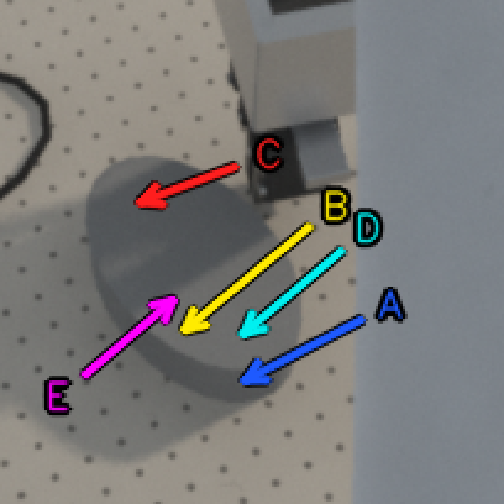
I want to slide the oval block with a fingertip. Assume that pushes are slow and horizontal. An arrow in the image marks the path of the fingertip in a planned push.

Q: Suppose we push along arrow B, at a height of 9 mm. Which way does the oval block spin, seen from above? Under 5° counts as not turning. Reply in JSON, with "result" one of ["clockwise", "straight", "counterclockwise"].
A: {"result": "clockwise"}
